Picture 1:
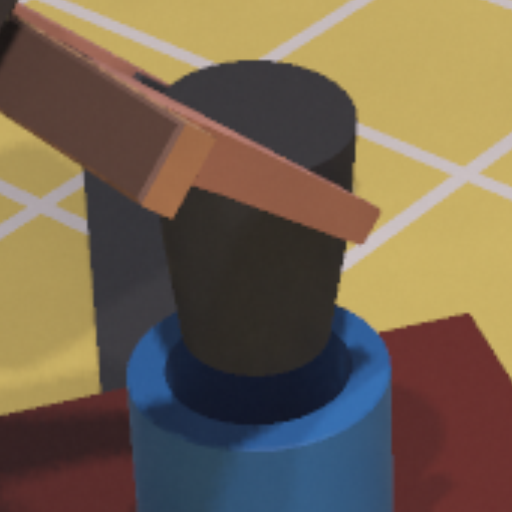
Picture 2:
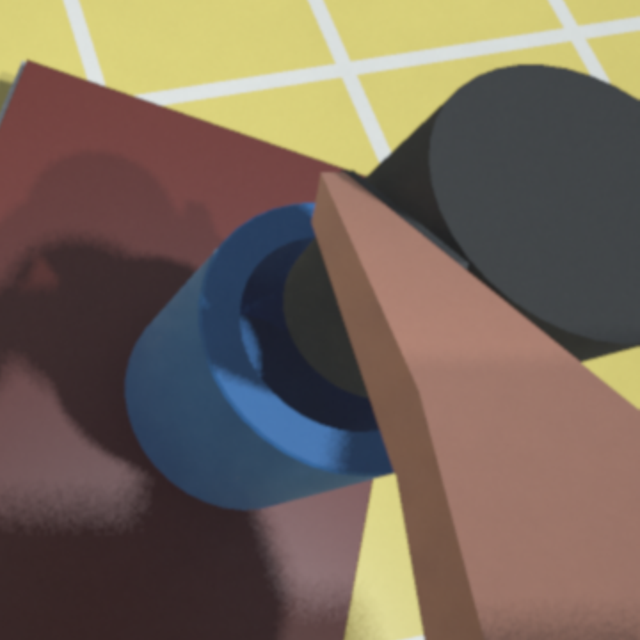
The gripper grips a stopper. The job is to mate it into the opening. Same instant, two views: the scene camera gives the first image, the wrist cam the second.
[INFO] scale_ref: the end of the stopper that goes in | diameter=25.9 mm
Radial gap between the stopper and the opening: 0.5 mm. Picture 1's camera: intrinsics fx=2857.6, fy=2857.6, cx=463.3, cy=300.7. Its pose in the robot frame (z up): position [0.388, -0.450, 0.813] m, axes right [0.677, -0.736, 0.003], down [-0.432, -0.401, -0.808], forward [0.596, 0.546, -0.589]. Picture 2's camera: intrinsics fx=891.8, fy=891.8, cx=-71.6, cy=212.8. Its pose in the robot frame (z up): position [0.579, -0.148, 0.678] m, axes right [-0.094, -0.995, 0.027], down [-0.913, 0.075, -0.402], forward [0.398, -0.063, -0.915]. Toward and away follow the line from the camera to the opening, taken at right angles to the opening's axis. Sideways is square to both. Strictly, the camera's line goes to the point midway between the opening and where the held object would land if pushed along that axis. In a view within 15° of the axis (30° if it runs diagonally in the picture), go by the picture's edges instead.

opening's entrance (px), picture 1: (258, 366)
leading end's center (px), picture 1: (256, 328)
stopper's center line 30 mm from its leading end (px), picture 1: (255, 155)
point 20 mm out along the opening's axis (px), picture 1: (253, 252)
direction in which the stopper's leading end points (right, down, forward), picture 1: [-0.04, 0.78, 0.62]
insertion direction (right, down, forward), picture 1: [0.00, 0.81, 0.59]
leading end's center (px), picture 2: (365, 315)
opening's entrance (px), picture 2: (340, 330)
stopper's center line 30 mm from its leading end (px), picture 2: (530, 222)
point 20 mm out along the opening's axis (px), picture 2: (419, 280)
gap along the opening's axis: 7.0 mm
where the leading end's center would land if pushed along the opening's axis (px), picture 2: (340, 331)
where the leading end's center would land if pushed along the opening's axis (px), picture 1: (257, 367)

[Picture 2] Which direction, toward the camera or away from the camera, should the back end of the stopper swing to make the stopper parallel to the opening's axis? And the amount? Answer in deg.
toward, 3°

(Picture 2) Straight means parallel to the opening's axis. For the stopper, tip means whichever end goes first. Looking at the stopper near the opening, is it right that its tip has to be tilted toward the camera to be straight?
No
